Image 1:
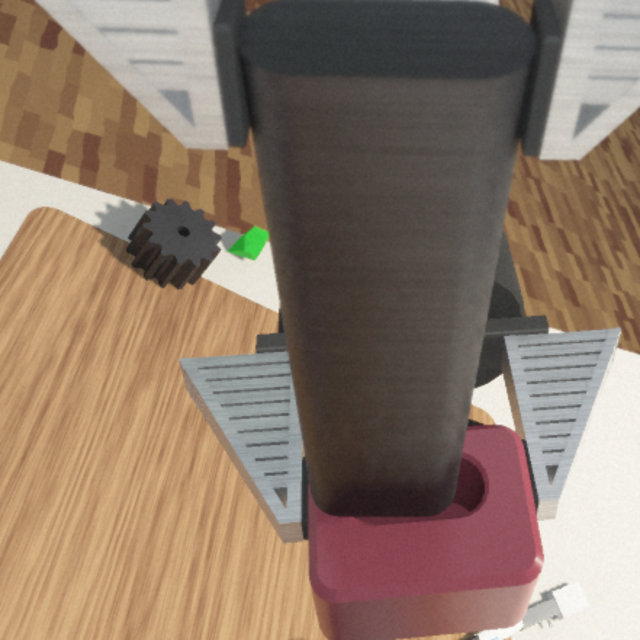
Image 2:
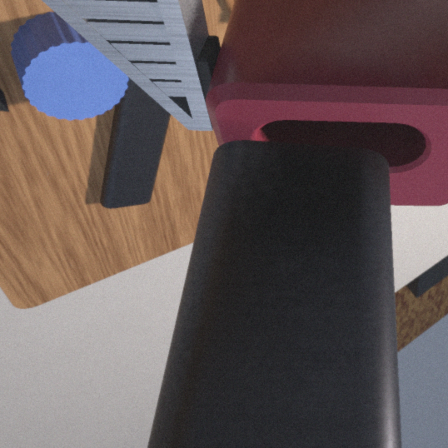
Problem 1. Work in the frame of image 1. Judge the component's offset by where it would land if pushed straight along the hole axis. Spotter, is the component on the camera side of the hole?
Yes

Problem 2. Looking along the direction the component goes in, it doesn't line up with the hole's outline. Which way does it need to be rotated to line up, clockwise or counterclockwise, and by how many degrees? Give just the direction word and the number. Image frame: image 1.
counterclockwise 5

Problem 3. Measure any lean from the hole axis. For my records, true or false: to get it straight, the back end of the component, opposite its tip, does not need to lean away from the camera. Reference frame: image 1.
False

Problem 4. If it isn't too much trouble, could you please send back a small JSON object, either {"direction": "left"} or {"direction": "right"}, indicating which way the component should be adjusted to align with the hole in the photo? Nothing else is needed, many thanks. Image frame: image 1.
{"direction": "right"}

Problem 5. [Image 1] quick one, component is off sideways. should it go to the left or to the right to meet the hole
to the right
